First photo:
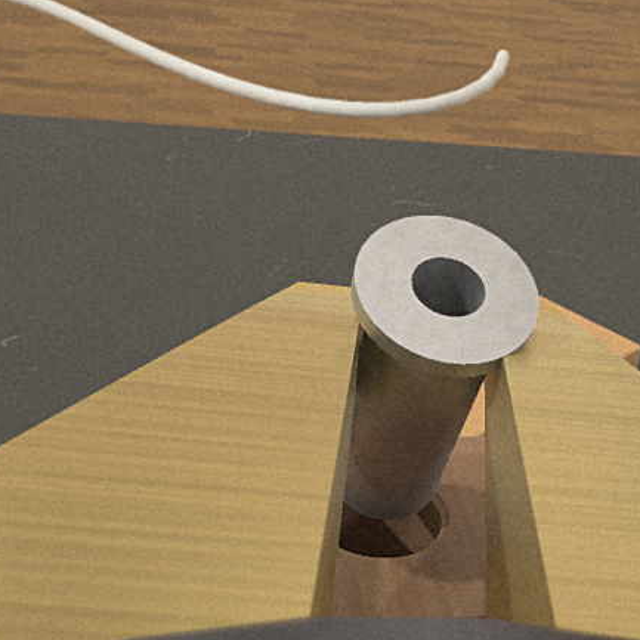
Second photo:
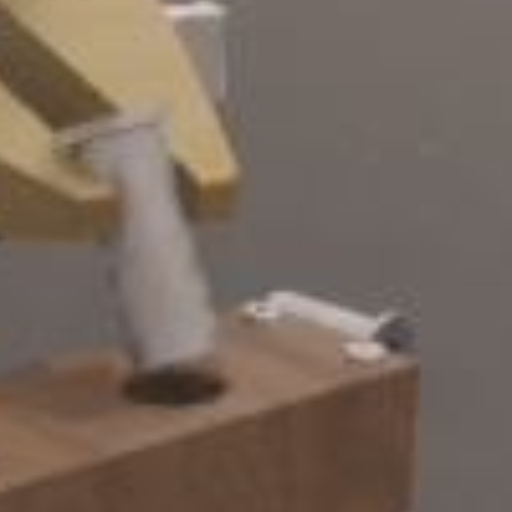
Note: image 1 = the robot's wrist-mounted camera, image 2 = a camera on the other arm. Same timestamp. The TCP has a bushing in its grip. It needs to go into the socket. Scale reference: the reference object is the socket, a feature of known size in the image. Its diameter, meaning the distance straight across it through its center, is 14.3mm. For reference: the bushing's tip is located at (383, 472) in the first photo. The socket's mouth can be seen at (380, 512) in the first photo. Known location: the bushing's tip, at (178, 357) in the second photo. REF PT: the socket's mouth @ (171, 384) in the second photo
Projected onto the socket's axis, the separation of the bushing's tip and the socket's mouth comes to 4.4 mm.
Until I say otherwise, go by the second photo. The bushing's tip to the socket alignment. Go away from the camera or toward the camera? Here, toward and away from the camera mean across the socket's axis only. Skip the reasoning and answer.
Away

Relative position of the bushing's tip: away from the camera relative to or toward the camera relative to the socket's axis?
Toward

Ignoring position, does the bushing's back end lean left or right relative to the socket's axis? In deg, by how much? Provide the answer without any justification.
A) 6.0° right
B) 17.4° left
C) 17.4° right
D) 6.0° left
B

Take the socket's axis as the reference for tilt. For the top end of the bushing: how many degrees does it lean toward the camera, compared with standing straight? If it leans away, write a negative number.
-16.0°

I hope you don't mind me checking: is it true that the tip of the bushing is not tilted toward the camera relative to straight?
No
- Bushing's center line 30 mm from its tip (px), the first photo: (443, 302)
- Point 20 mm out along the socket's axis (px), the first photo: (394, 359)
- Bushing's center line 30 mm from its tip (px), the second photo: (115, 134)
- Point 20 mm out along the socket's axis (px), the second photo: (174, 240)
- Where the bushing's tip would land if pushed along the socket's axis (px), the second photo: (177, 389)
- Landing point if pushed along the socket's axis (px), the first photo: (380, 503)

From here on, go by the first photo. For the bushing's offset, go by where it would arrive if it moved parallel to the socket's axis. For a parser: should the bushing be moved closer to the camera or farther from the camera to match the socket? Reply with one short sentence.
It should be moved closer to the camera.
